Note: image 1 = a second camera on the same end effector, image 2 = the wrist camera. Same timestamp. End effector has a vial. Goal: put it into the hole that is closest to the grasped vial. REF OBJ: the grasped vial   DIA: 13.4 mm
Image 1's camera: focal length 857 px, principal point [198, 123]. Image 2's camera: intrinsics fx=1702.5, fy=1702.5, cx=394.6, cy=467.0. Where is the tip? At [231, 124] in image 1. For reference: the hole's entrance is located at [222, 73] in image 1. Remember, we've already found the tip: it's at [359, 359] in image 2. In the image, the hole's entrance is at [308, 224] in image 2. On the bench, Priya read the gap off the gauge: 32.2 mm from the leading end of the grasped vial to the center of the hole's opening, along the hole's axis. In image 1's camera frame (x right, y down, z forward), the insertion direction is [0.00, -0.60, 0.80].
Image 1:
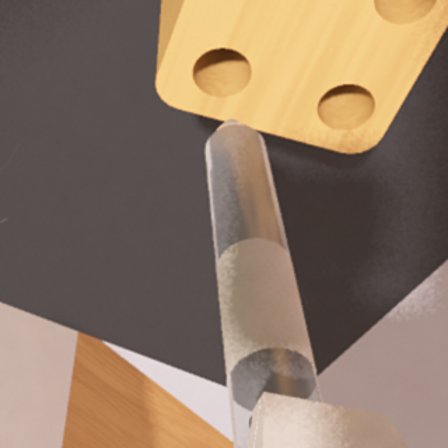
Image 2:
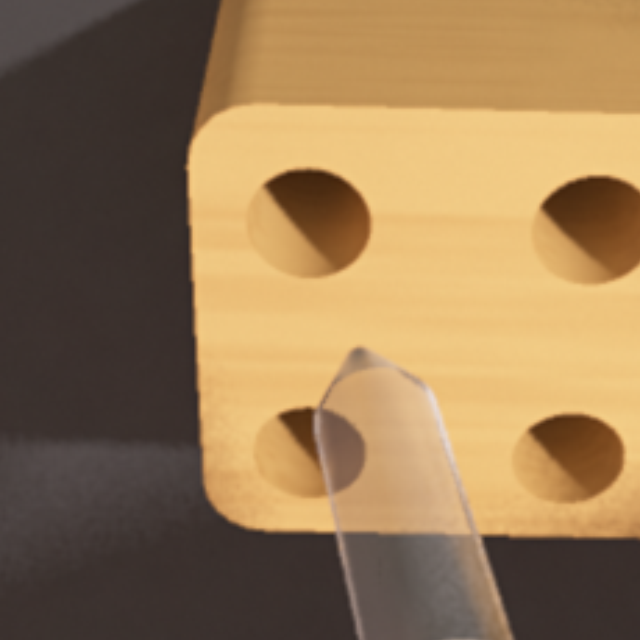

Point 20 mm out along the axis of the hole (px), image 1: [223, 117]
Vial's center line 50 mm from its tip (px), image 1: [251, 254]
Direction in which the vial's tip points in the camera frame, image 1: [-0.04, -0.47, 0.88]
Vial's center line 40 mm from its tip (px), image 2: [422, 590]
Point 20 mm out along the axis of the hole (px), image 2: [302, 307]
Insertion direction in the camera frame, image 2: [0.00, -0.60, 0.80]
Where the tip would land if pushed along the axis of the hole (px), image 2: [364, 219]
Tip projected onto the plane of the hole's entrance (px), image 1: [227, 51]
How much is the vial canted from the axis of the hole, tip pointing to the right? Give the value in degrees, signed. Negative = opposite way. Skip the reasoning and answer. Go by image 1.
-3
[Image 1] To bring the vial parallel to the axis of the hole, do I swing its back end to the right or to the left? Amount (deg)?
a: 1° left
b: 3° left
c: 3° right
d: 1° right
b
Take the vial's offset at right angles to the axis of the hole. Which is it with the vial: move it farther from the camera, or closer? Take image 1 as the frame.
Move it farther from the camera, 6.9 mm.
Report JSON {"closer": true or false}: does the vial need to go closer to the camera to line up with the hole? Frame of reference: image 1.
{"closer": false}
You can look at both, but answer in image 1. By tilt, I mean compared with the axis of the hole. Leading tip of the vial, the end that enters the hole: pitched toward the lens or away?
Away
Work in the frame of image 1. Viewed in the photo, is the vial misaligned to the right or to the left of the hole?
Right
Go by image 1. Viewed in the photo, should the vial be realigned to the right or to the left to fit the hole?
Left
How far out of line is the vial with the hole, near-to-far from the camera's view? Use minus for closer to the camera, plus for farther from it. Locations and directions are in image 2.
-1.2 mm
